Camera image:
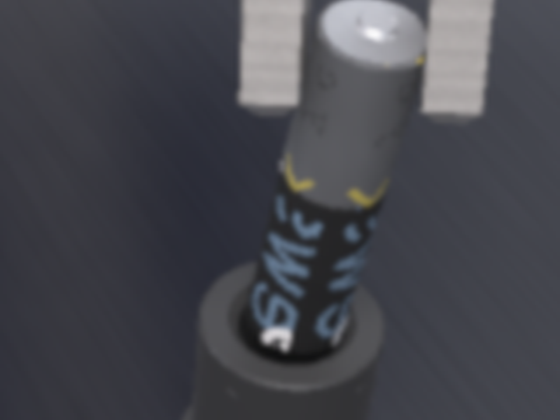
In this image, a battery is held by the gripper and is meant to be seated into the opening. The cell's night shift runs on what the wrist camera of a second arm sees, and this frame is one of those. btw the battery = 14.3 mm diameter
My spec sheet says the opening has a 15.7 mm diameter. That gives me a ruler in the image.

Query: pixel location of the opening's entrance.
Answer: (292, 319)

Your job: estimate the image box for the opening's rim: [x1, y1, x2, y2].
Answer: [238, 282, 346, 358]

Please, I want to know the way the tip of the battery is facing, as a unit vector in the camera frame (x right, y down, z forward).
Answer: [-0.12, 0.62, 0.77]

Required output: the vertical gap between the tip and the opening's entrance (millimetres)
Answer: 0.8 mm

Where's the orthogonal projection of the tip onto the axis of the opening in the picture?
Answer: (292, 315)

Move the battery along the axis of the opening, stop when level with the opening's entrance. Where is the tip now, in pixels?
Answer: (294, 322)

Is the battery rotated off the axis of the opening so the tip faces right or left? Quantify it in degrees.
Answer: left, 6°

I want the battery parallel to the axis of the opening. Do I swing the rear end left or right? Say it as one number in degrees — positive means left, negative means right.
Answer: 6

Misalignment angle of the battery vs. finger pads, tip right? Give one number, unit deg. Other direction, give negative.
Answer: -10

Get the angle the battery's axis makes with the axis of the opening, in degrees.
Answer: 6°
